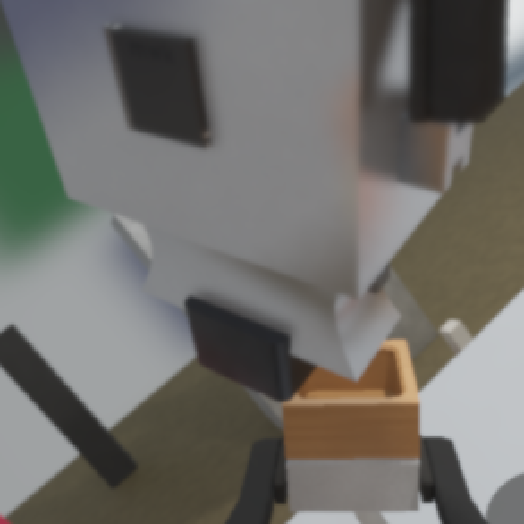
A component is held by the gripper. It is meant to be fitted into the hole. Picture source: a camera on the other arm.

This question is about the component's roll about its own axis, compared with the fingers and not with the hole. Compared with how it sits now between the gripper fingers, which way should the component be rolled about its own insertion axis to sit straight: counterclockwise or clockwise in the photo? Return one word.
clockwise
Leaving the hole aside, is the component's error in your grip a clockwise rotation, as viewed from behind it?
No
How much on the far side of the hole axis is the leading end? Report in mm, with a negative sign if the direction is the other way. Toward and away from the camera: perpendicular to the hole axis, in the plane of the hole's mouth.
-11.2
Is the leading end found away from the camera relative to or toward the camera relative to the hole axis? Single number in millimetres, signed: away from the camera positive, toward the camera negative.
-11.2
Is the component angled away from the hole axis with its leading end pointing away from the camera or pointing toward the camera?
away
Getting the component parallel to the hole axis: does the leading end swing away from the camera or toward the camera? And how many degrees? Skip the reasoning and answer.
toward, 18.9°
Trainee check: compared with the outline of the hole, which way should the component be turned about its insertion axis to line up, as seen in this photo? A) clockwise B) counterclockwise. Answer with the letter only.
B
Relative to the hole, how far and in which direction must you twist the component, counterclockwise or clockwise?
Twist it 29.4° counterclockwise.
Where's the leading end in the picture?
[271, 348]
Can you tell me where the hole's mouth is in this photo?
[349, 369]
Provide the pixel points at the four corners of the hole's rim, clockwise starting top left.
[303, 347], [394, 345], [403, 395], [297, 396]
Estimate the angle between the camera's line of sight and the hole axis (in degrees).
60.6°
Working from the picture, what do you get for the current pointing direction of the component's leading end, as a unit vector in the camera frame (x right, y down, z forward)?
[0.05, 0.80, 0.60]
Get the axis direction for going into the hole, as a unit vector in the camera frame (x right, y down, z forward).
[0.05, 0.95, 0.31]
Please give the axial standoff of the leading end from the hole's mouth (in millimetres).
11.1 mm
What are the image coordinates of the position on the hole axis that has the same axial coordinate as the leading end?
[347, 316]
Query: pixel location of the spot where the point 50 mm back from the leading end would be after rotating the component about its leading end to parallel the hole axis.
[246, 32]
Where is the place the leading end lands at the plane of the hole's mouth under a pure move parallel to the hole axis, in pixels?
[275, 405]
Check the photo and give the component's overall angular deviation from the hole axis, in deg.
18.9°
